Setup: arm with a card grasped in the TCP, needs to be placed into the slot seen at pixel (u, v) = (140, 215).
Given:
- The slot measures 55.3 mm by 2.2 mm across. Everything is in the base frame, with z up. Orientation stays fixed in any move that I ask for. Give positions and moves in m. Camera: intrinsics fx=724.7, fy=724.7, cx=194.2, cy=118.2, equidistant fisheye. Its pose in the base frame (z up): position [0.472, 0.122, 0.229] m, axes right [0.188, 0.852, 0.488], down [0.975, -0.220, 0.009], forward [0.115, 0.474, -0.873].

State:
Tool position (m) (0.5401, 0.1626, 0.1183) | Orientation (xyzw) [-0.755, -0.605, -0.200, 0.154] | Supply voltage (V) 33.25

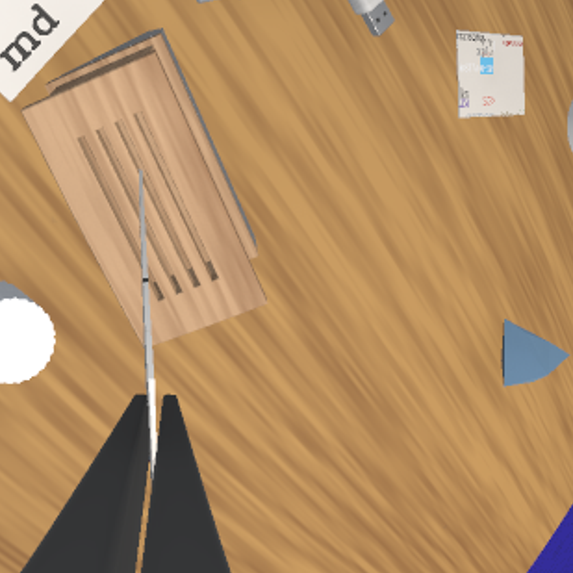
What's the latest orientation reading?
[-0.755, -0.605, -0.200, 0.154]
